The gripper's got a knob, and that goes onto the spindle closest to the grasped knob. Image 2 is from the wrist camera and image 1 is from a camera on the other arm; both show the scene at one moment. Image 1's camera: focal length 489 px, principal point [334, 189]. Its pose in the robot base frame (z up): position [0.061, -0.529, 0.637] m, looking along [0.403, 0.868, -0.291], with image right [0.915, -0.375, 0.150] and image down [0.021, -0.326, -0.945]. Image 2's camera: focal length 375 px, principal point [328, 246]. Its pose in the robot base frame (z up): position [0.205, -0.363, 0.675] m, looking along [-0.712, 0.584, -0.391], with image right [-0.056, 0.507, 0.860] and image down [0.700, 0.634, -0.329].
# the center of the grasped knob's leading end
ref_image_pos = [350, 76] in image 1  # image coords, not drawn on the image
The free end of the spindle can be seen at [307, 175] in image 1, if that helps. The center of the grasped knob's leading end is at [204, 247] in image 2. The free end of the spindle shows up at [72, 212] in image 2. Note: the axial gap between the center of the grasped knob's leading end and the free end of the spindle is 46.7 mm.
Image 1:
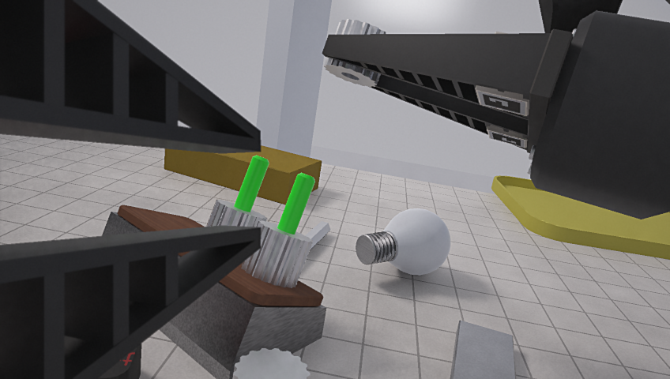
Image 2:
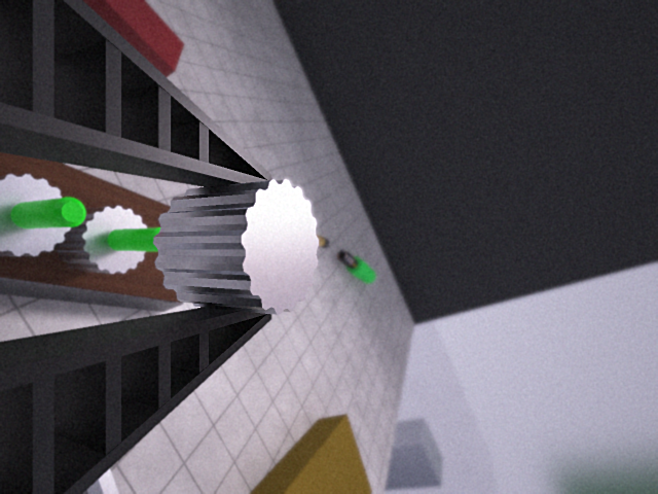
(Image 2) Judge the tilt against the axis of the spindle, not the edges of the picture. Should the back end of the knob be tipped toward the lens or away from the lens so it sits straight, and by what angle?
Toward the lens, 2°

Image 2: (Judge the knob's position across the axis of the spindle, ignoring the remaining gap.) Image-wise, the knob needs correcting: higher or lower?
Higher

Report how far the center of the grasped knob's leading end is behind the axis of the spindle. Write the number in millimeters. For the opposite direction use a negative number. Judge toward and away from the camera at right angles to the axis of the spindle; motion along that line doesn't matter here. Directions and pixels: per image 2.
1.5

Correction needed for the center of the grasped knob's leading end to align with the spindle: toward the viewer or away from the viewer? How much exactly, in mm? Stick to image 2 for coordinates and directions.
toward, 1.5 mm
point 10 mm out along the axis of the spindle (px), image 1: [316, 152]
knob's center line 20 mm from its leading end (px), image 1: [365, 32]
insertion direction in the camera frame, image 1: [-0.36, 0.93, 0.01]
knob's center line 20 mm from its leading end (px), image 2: [285, 247]
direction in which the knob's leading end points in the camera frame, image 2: [-0.89, 0.00, 0.46]
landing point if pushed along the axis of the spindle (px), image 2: [81, 246]
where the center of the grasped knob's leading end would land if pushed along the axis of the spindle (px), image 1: [311, 176]
